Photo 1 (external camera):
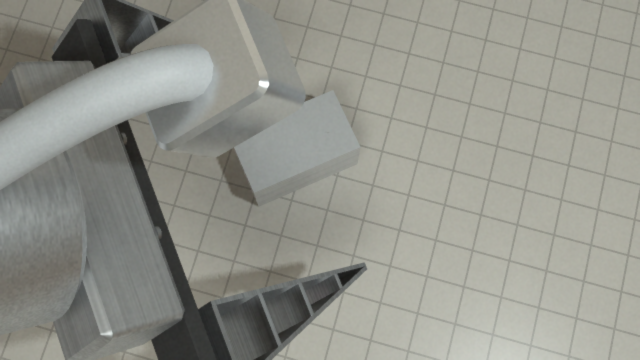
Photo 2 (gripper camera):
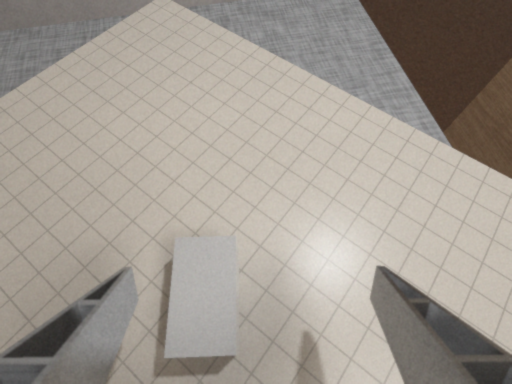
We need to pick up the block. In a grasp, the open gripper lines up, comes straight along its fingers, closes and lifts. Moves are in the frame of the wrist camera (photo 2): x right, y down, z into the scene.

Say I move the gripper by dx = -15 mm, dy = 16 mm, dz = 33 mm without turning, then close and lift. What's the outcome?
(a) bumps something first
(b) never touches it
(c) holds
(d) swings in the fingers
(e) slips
c

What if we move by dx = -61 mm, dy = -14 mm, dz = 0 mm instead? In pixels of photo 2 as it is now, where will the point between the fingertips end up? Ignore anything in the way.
(88, 244)

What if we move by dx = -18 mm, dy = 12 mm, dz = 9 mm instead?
(209, 304)
